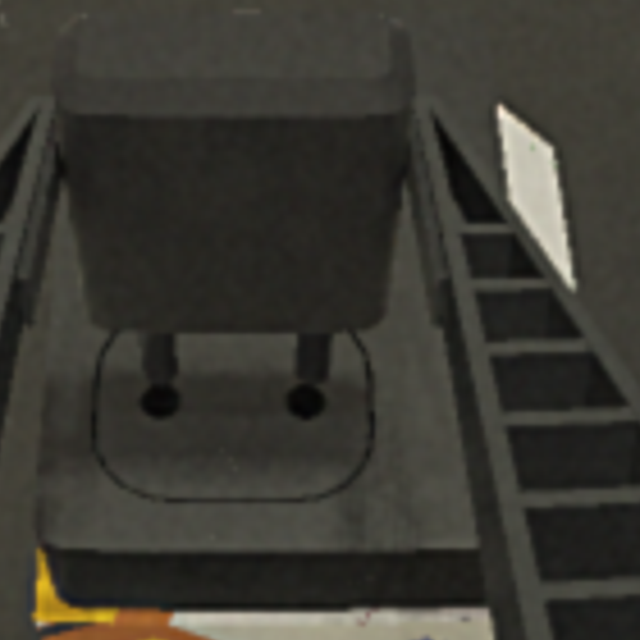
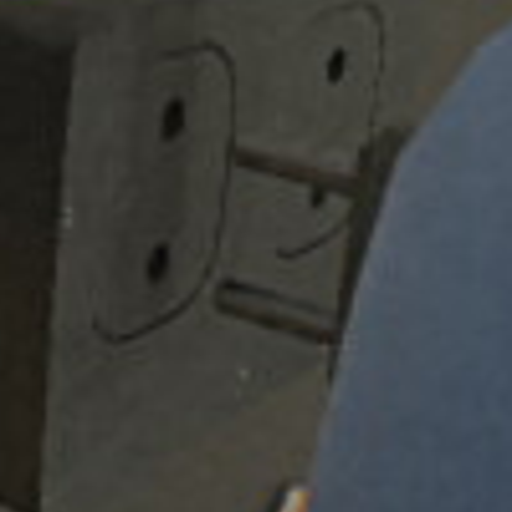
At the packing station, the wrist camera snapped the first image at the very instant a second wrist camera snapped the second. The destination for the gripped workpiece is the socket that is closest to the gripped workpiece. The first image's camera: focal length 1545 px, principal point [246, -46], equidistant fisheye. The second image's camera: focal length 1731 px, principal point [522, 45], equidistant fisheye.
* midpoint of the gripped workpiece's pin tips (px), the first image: [236, 373]
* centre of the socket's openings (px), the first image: [233, 401]
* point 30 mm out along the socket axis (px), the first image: [232, 278]
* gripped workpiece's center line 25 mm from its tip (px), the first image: [235, 257]
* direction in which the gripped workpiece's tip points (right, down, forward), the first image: [0.00, 0.73, 0.68]
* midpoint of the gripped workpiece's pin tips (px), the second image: [228, 221]
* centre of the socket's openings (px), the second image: [165, 193]
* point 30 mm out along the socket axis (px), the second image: [381, 261]
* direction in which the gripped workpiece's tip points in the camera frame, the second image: [-0.93, -0.22, 0.31]
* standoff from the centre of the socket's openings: 10 mm
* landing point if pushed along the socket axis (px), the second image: [158, 199]
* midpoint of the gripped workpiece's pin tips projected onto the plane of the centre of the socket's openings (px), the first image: [236, 410]

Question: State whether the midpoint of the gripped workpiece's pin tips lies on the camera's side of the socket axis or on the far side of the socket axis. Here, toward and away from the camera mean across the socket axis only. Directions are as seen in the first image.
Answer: camera's side

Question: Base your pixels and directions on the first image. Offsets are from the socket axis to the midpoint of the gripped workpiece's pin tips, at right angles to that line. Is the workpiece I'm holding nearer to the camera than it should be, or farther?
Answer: It's nearer than it should be.

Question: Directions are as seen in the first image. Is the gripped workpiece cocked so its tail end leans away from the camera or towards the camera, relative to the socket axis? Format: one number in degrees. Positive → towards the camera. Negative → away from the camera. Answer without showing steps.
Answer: -2
